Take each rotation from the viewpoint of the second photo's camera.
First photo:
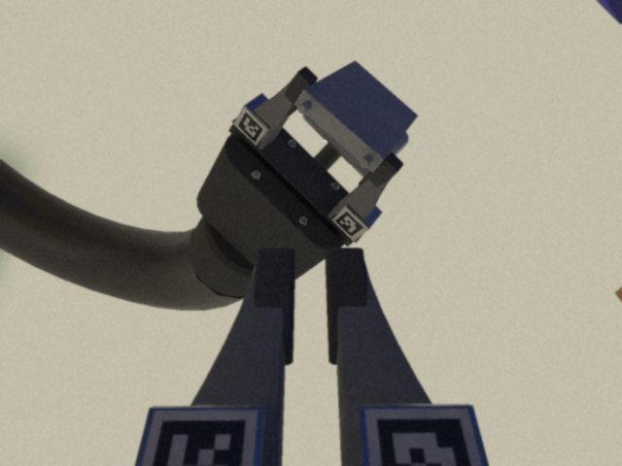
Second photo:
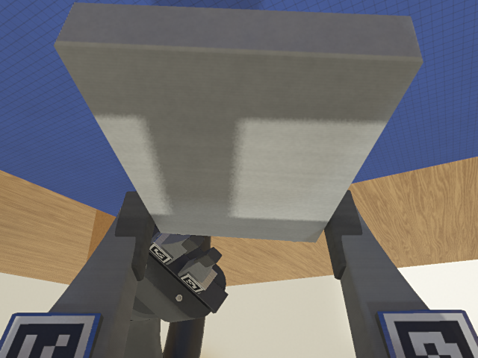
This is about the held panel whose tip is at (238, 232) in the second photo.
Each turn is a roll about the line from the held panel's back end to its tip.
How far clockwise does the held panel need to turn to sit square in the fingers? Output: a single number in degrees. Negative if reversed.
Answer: -4
